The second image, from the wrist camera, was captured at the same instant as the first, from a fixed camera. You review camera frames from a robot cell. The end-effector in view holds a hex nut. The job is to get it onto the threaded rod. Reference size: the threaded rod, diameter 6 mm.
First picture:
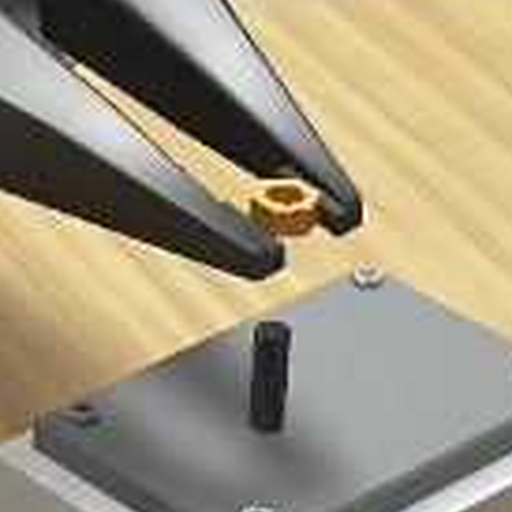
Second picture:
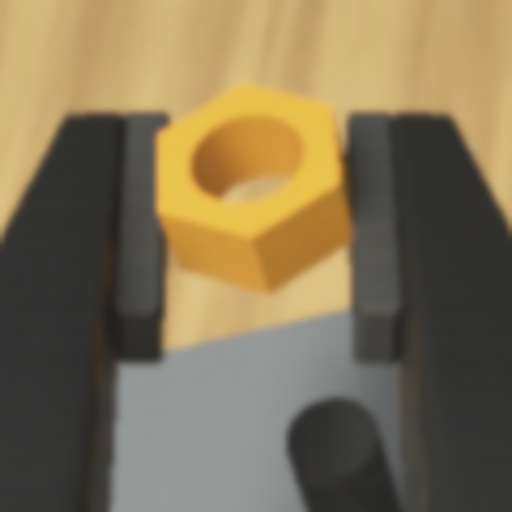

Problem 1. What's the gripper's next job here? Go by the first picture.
It's lined up and straight, so slide it straight on.
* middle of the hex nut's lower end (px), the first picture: (283, 222)
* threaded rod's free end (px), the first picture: (272, 329)
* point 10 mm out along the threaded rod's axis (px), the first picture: (276, 275)
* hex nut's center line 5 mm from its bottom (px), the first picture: (285, 195)
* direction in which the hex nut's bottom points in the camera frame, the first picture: [0.02, 0.88, 0.48]
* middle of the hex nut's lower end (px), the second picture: (264, 219)
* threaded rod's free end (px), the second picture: (330, 434)
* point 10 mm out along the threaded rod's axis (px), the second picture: (300, 336)
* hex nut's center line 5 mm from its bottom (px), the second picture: (247, 159)
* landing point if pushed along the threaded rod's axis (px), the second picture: (329, 426)
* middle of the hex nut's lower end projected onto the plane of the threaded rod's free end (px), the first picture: (275, 331)
